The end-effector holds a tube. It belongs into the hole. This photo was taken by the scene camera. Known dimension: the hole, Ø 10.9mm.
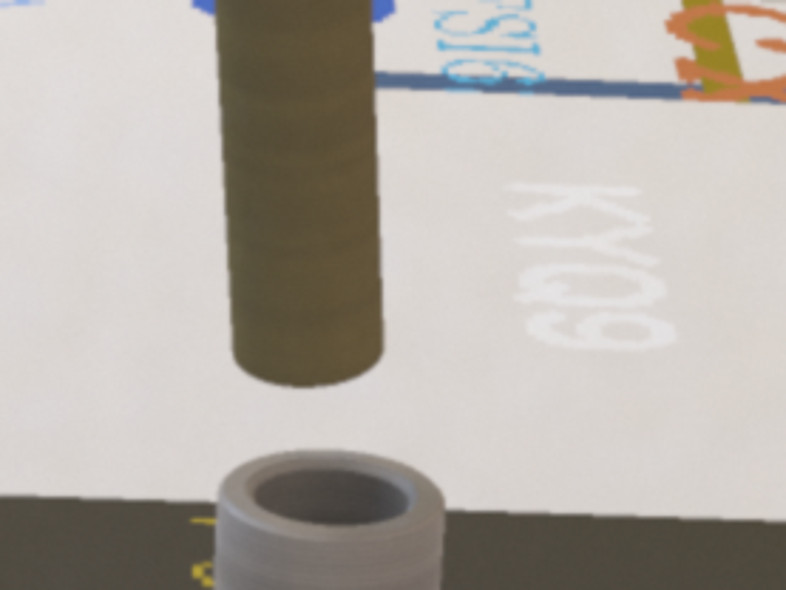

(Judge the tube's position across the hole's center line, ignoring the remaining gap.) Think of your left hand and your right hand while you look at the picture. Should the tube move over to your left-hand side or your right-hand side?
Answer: It should move over to the right-hand side.

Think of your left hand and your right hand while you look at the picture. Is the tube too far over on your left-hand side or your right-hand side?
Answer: It's too far over on the left-hand side.

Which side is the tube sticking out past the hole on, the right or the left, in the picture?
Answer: left

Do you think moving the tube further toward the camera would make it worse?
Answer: No

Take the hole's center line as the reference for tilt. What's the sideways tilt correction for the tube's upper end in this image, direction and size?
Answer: Right, 4.5°

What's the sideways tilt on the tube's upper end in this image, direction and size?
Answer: Left, 4.5°

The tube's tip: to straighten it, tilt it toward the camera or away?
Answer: Toward, by 8.7°.
